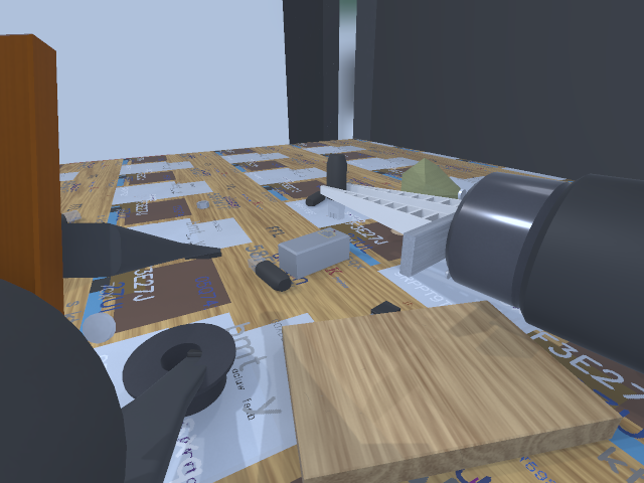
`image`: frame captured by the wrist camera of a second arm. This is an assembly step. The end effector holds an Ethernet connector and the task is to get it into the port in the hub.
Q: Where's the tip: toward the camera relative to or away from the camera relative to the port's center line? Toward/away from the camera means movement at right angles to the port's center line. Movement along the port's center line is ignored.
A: Toward

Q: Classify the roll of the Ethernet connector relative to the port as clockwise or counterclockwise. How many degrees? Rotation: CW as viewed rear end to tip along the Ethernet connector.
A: Unclear from this view: somewhere between 4° clockwise and 27° counterclockwise. I'd look again from closer, or from another side.
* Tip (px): (336, 217)
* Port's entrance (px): (326, 234)
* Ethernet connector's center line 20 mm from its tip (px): (336, 191)
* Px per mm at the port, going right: 1.2
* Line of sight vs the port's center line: 67°
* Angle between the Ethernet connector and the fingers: 90°
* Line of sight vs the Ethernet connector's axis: 70°
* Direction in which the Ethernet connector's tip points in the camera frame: [0.02, 0.91, 0.41]
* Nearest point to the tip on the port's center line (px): (326, 211)
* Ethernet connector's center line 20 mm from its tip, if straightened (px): (336, 191)
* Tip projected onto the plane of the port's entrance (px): (336, 240)
